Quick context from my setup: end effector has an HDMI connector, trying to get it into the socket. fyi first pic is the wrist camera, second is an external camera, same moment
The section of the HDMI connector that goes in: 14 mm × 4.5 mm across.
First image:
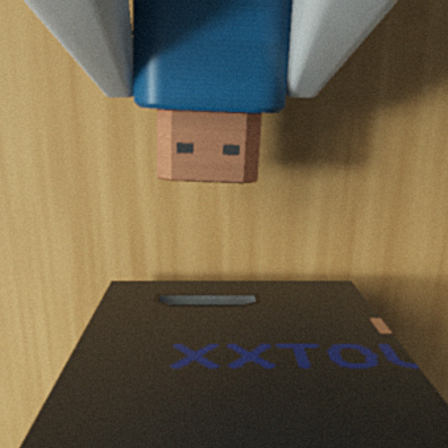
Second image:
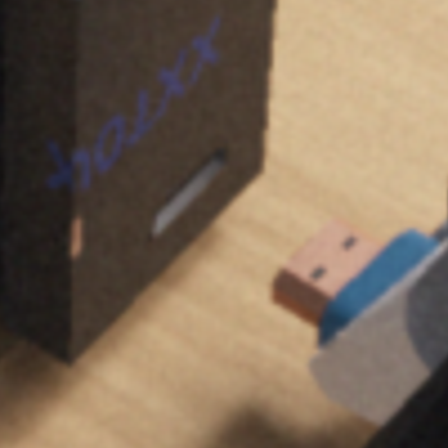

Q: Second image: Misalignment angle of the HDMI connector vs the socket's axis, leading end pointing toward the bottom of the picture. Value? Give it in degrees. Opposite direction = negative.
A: -1
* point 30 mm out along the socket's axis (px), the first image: (206, 78)
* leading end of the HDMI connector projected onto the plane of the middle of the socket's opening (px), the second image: (191, 186)
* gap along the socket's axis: 17 mm
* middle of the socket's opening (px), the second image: (191, 186)
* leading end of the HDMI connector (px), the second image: (305, 253)
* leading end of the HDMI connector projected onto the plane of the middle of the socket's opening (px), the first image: (207, 300)
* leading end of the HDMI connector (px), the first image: (207, 180)
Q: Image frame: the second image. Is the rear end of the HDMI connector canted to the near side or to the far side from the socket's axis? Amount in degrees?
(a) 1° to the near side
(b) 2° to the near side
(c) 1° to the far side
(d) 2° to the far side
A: b
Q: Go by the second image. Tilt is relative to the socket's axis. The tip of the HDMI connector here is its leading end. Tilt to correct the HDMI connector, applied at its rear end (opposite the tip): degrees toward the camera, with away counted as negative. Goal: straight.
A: -2°
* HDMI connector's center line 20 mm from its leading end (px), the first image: (212, 13)
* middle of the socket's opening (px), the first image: (207, 300)
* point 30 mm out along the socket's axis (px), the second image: (391, 303)
